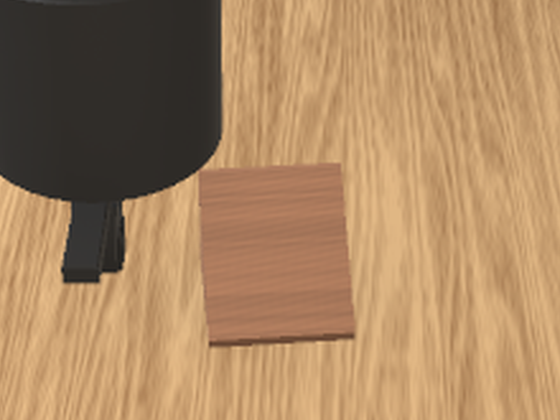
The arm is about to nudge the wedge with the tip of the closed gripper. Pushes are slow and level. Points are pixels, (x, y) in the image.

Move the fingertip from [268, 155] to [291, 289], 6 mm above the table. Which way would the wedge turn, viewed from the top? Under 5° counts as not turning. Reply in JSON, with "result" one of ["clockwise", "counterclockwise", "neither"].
{"result": "clockwise"}

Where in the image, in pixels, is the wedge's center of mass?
[273, 254]
